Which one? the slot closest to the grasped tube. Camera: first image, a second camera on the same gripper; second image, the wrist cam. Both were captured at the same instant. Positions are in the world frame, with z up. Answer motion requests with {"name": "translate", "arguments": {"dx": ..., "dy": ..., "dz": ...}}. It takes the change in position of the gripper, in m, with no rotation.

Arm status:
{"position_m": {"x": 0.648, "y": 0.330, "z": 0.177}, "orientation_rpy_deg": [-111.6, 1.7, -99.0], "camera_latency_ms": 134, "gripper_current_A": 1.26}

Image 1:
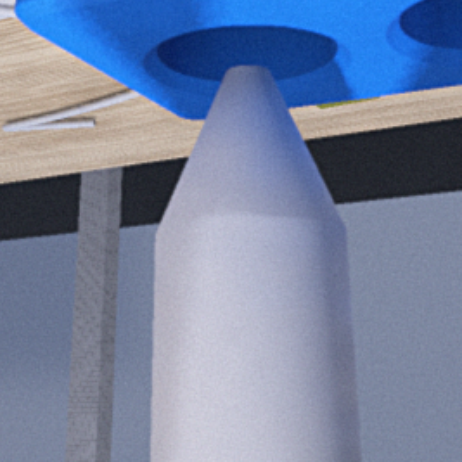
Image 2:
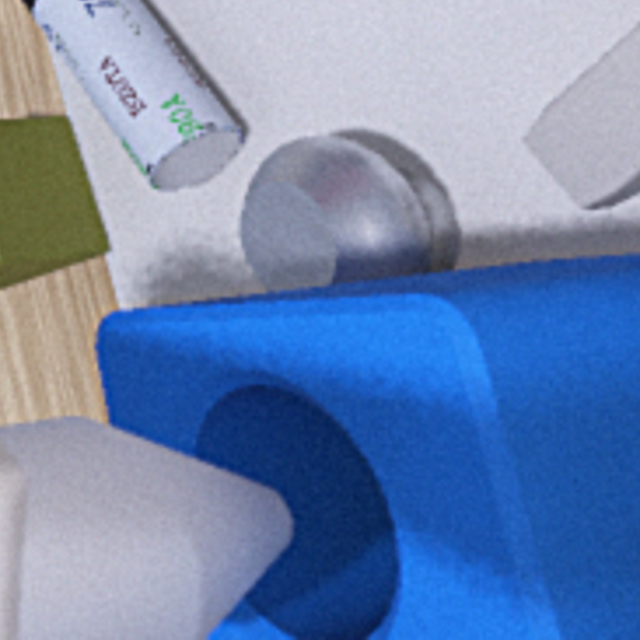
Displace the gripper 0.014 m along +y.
{"name": "translate", "arguments": {"dx": 0.000, "dy": 0.014, "dz": 0.000}}
